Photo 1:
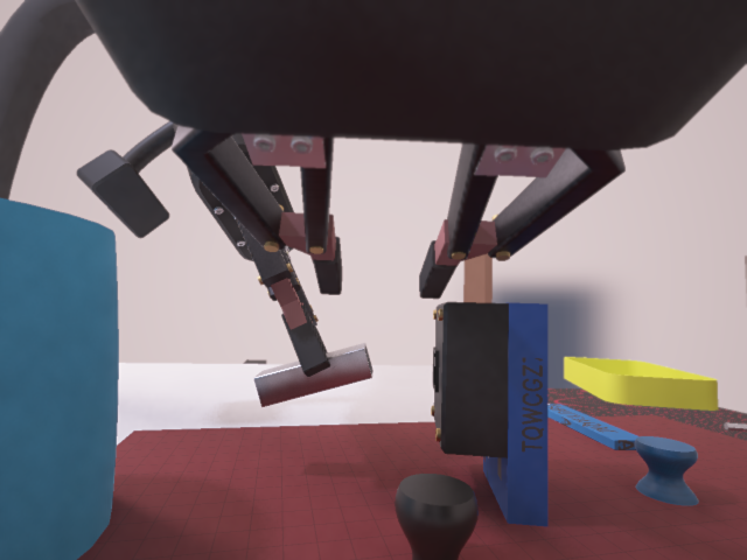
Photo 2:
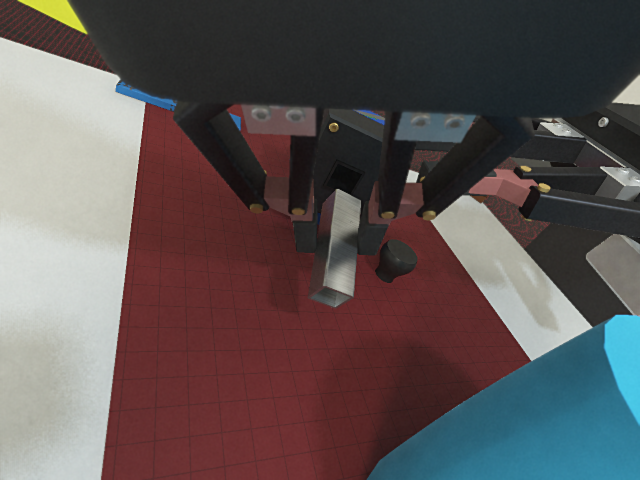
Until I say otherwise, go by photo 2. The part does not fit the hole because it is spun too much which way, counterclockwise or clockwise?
clockwise
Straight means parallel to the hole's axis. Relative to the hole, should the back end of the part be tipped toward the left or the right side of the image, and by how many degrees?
Toward the right side, 7 degrees
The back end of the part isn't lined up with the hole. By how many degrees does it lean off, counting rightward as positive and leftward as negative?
-7°
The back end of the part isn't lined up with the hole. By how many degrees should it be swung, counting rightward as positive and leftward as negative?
+7°
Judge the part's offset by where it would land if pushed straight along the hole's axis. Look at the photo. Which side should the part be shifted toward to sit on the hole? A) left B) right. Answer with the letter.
B
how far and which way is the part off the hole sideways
1.8 mm left
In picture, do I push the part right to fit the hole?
Yes
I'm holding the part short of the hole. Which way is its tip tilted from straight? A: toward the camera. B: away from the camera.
A
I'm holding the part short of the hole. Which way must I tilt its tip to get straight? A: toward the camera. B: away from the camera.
B
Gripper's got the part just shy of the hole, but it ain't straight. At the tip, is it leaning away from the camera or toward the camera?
Toward
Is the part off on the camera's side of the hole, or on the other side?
the camera's side
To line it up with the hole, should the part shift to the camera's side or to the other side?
the other side
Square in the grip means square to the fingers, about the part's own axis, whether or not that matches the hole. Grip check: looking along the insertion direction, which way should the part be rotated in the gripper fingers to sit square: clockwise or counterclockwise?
Counterclockwise
